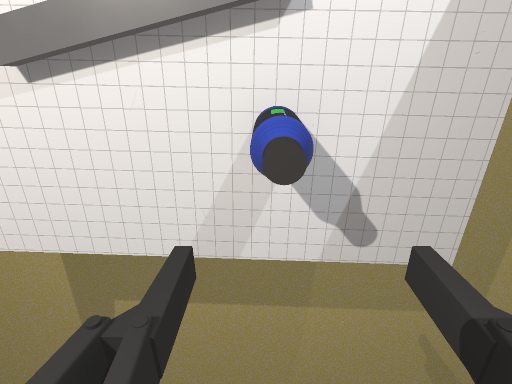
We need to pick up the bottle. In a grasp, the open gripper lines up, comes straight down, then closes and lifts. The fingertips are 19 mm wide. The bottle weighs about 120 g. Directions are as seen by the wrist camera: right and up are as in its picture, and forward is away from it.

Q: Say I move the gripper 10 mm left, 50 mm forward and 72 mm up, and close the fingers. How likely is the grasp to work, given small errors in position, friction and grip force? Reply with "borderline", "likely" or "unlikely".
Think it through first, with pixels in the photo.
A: Open fingertips: [195, 134] and [351, 132]
Their height above the table: 100 mm
Way in: clear.
The fingers overlap it by 16 mm from their tips.
They meet a corner or a slope.
That's too steep for friction to hold.
Answer: unlikely
